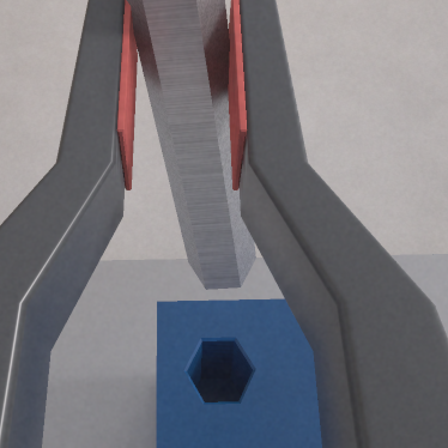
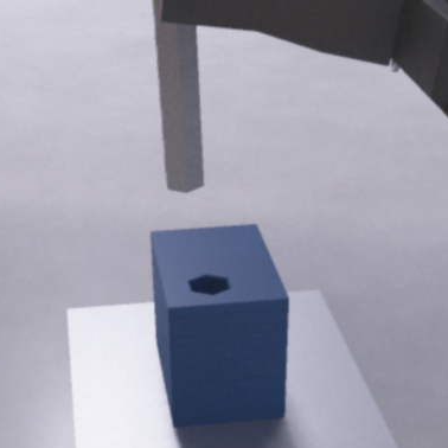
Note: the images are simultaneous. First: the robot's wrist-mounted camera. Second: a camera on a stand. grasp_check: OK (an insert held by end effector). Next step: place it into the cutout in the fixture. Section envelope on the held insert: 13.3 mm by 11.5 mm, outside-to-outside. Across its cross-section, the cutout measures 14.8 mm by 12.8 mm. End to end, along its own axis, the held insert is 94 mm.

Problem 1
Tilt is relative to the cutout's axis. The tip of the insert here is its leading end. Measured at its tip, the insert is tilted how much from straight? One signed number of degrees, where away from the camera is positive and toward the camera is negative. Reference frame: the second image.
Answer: +7°
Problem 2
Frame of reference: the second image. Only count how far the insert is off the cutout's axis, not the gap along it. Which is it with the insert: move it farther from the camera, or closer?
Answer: Move it farther from the camera, 1.1 mm.
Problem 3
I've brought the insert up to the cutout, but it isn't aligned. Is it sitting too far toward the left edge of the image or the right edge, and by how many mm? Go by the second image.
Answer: The left edge, 7.3 mm
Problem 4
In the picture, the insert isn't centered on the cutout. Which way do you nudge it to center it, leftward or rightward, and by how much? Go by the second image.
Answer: Rightward, 7.3 mm
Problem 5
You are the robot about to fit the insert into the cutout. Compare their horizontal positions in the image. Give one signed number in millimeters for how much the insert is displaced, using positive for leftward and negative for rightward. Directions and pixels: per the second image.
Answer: +7.3 mm
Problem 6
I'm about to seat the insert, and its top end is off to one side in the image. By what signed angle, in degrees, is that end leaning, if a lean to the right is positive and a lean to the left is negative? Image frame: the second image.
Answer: -2°
